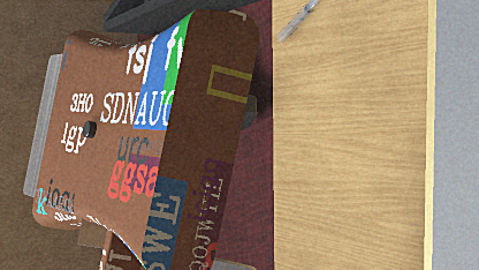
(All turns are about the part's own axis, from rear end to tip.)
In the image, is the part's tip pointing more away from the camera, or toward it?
away
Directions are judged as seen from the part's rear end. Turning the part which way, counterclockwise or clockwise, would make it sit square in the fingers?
counterclockwise
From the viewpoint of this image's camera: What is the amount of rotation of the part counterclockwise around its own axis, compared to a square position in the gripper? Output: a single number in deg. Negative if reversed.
-10
